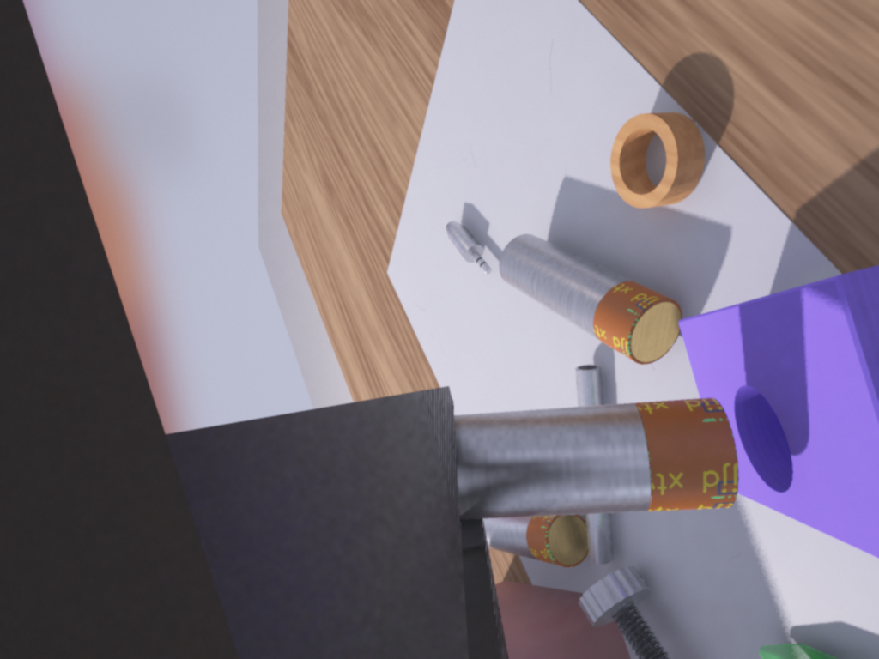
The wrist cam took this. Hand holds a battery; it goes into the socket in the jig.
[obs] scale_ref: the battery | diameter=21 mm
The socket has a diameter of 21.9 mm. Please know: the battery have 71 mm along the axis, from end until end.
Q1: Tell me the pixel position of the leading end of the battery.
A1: (720, 451)
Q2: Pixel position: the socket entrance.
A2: (761, 438)
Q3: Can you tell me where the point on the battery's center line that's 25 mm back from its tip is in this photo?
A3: (589, 458)
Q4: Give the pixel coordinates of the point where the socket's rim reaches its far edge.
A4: (741, 442)
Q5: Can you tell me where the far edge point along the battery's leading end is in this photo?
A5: (706, 455)
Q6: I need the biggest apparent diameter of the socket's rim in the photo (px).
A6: 114
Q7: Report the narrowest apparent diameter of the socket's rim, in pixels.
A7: 43
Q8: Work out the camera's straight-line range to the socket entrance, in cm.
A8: 14.1 cm
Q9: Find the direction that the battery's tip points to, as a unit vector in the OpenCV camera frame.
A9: [0.99, -0.09, -0.14]
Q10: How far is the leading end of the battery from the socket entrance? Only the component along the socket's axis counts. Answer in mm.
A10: 10.3 mm
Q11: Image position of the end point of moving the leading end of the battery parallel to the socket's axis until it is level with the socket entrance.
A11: (773, 439)
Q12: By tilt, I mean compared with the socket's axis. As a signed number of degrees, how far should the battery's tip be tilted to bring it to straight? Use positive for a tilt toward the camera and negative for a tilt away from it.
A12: -2.3°
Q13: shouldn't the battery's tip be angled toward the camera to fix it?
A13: no
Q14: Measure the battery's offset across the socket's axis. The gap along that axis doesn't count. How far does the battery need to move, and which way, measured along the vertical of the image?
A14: 0.7 mm toward the top
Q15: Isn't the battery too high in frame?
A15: No
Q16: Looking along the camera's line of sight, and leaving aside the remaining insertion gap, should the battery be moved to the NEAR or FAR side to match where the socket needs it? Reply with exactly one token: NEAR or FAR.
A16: FAR
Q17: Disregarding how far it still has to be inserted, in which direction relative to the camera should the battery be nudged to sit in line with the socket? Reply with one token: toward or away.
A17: away
